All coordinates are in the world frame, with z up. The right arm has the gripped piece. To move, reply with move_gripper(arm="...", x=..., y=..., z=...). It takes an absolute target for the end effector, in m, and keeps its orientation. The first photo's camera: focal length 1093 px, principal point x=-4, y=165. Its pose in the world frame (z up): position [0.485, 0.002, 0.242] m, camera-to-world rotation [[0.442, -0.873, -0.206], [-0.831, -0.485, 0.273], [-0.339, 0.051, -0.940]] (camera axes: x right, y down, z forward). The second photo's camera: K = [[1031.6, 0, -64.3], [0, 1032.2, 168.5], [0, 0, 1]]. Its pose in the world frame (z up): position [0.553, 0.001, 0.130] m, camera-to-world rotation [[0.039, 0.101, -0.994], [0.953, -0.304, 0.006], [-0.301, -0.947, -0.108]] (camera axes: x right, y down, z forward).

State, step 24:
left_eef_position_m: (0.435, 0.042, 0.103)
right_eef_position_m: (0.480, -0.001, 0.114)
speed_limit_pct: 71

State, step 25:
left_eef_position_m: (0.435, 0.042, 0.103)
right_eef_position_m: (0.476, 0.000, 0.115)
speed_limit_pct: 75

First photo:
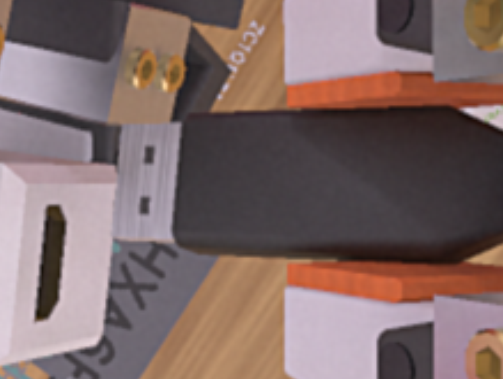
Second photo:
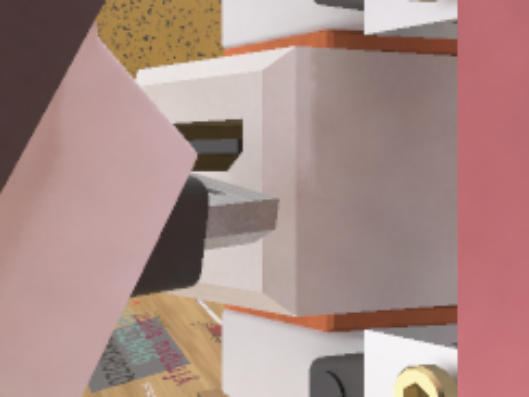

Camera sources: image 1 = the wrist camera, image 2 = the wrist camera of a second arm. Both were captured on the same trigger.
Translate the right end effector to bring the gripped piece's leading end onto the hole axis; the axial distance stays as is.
move_gripper(arm="right", x=0.466, y=-0.002, z=0.120)

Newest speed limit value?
75%

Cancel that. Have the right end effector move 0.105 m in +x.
move_gripper(arm="right", x=0.581, y=0.000, z=0.115)
